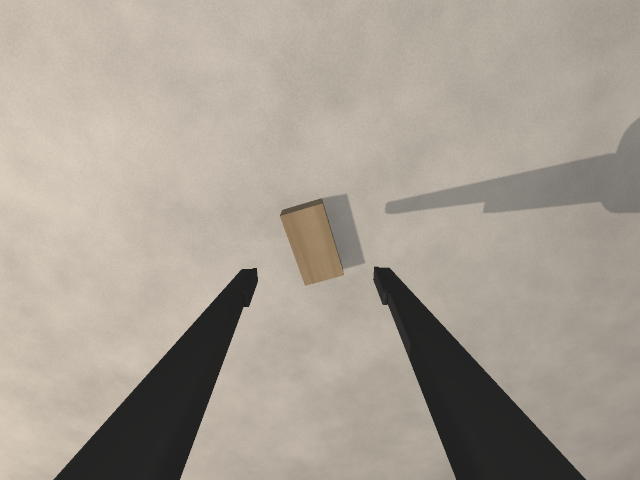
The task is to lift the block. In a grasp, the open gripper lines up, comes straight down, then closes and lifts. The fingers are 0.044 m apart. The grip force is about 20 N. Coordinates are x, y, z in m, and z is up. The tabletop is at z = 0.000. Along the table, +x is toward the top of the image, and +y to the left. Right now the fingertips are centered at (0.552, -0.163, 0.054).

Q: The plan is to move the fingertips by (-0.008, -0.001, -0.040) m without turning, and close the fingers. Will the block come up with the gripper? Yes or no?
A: No
